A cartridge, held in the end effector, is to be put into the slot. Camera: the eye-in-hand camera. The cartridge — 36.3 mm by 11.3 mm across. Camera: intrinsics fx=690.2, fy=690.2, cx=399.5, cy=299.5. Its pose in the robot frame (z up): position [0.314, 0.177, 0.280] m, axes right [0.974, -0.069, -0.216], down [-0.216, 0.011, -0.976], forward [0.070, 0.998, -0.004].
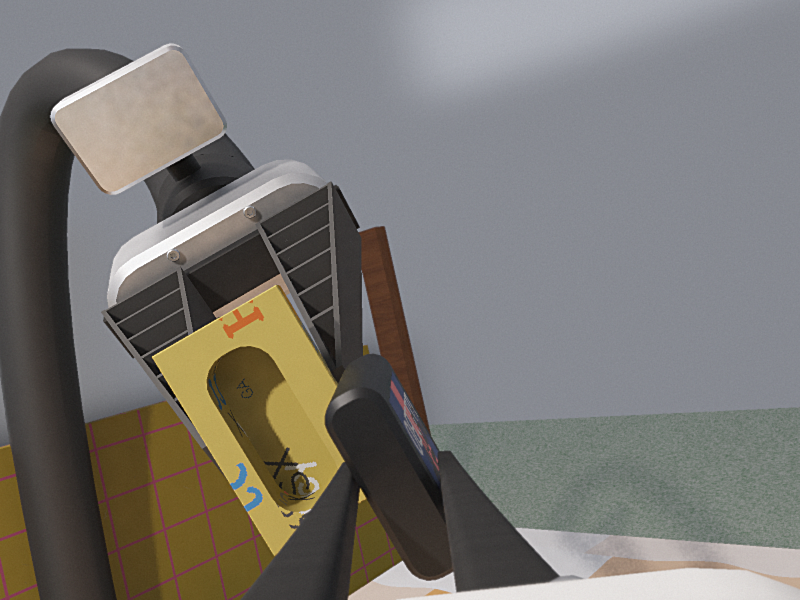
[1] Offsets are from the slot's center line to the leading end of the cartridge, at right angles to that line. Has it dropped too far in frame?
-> No

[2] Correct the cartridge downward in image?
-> Yes

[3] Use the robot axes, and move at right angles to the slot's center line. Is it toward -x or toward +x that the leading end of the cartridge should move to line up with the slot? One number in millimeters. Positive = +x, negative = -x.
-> -28.1

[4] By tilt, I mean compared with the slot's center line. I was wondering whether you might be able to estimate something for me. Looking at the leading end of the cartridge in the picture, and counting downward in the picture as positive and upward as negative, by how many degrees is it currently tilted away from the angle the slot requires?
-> -4°

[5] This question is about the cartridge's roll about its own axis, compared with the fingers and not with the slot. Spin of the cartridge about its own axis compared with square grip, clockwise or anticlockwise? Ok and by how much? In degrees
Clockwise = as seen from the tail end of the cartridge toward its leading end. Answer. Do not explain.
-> 23 degrees anticlockwise

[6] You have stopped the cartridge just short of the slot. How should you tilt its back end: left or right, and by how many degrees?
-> Right, 7°

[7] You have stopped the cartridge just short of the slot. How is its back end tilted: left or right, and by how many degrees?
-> Left, 7°

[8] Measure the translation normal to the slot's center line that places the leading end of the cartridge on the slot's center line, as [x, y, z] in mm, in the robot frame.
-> [-28.1, -1.3, 4.2]

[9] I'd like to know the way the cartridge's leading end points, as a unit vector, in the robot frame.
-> [0.09, 0.99, 0.08]

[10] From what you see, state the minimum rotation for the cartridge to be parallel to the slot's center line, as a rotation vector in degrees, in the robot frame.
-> [-3, 0, 8]

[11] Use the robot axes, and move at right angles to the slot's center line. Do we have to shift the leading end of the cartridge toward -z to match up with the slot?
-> no

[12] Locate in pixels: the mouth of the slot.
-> (273, 429)

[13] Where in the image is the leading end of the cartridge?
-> (398, 427)

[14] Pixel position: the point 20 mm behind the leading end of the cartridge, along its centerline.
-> (397, 454)

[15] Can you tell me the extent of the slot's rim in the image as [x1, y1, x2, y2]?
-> [206, 346, 337, 511]

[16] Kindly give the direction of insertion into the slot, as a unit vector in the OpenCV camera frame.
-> [-0.12, -0.01, 0.99]

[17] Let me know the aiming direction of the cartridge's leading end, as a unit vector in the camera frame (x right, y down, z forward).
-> [0.01, -0.08, 1.00]

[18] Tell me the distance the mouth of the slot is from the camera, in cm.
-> 16.8 cm

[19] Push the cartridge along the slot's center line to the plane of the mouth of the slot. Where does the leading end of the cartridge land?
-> (393, 418)

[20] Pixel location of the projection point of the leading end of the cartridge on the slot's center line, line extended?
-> (269, 438)
